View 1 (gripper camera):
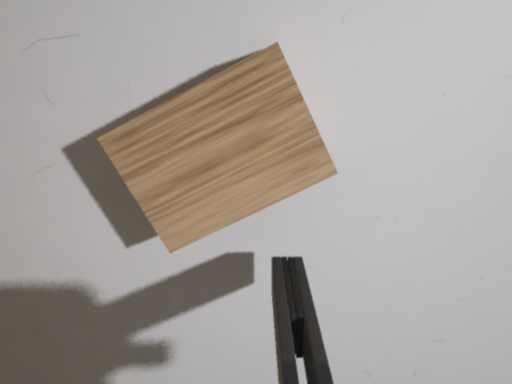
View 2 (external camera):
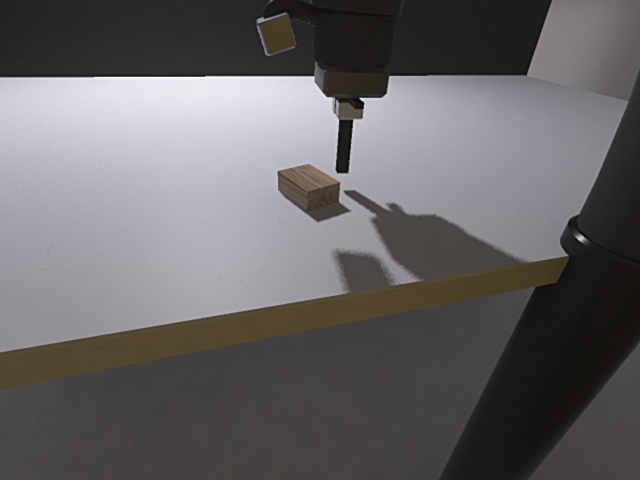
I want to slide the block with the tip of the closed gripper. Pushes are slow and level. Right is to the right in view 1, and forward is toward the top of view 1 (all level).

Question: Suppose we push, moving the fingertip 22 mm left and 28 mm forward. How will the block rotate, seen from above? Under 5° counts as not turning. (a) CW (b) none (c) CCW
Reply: a

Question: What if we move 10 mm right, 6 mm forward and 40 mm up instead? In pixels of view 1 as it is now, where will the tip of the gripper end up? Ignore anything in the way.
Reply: (347, 339)
